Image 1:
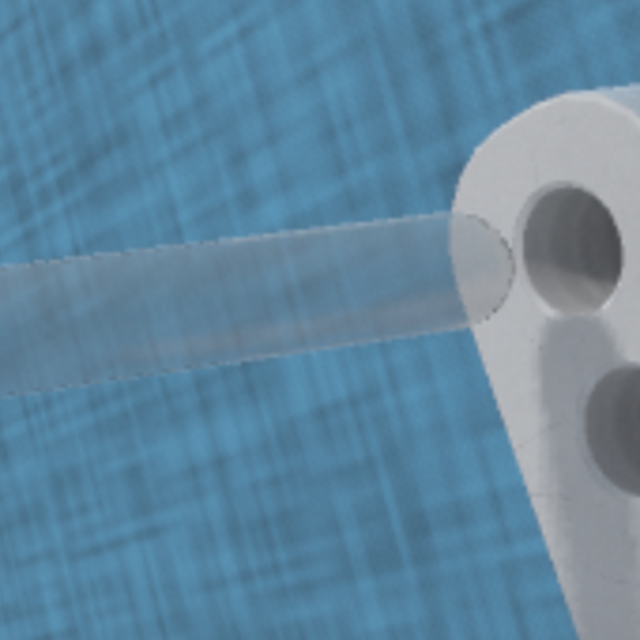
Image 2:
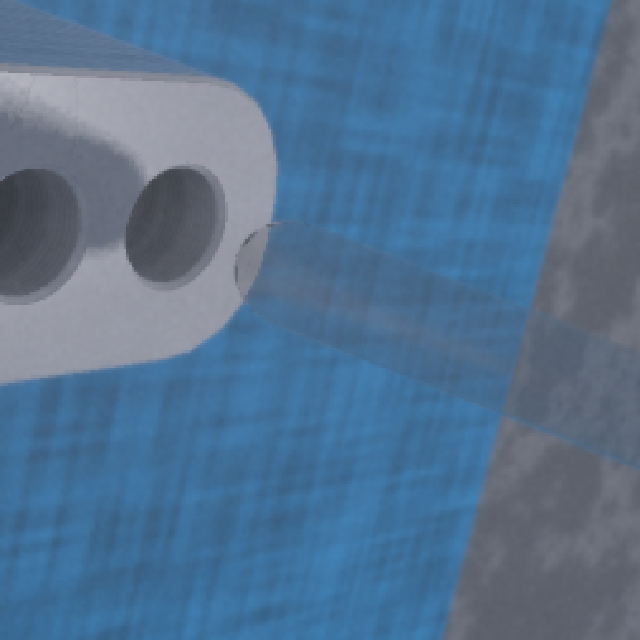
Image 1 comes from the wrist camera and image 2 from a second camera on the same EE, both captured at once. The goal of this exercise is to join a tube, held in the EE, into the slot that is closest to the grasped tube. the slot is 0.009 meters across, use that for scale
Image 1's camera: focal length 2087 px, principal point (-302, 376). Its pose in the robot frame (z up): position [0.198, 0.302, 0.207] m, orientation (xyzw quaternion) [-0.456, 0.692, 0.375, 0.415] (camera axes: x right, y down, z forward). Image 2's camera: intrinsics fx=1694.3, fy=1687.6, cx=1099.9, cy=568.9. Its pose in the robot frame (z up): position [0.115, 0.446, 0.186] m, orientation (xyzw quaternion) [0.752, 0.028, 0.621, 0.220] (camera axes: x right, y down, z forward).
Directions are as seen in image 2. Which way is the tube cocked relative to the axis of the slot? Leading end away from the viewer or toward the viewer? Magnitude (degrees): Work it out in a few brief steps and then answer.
If it were straight, the tube would be seen about 54° from end-on
It's seen about 55° from end-on
Its rear end leans 55 - 54 = 1° away from the viewer, so its leading end points toward the viewer
Answer: 1 deg toward
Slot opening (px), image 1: (566, 252)
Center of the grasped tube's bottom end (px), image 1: (496, 264)
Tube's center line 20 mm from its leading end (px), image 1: (256, 297)
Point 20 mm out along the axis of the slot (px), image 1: (335, 288)
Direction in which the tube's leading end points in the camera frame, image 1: [0.92, -0.13, 0.37]
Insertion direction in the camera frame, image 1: [0.92, -0.14, 0.37]
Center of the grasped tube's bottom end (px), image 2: (248, 257)
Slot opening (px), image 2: (177, 227)
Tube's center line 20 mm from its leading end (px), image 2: (486, 350)
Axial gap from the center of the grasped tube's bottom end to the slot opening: 6.3 mm
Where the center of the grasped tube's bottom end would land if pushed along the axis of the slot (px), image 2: (176, 228)
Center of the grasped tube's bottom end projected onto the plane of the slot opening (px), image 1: (567, 253)
